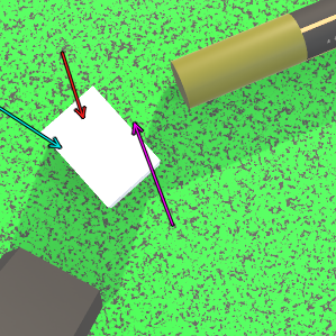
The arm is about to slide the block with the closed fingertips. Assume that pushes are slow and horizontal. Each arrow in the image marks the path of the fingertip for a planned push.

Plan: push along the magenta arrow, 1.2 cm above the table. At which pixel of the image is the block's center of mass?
(102, 149)

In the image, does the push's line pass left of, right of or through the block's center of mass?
Right of it

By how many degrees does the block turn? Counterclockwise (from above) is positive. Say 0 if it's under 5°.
57
